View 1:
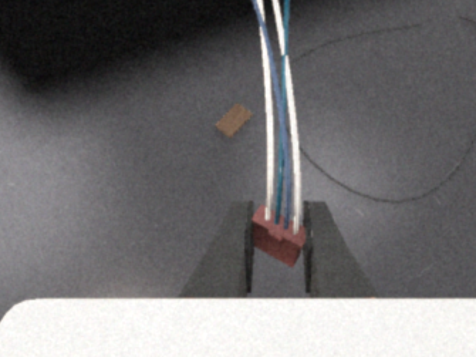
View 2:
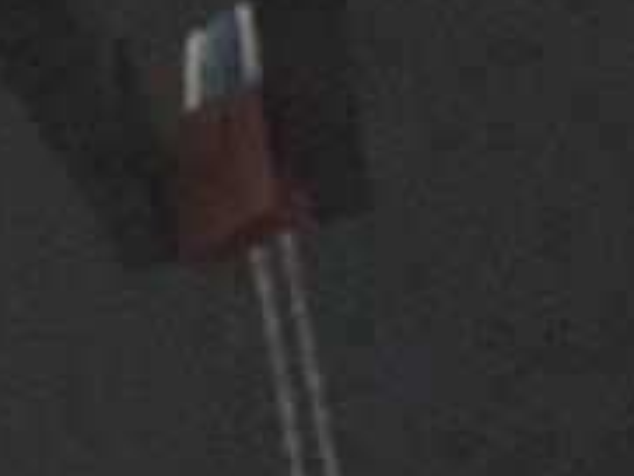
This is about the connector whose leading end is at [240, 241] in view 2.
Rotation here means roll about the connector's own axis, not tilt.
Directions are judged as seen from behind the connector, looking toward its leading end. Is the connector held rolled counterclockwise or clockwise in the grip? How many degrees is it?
29.0 degrees clockwise
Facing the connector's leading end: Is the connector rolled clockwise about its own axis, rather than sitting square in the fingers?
no
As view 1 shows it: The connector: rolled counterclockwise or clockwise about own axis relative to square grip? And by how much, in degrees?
29.0 degrees clockwise
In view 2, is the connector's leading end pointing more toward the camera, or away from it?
toward
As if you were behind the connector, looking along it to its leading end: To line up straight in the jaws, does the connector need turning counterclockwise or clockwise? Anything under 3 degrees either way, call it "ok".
counterclockwise
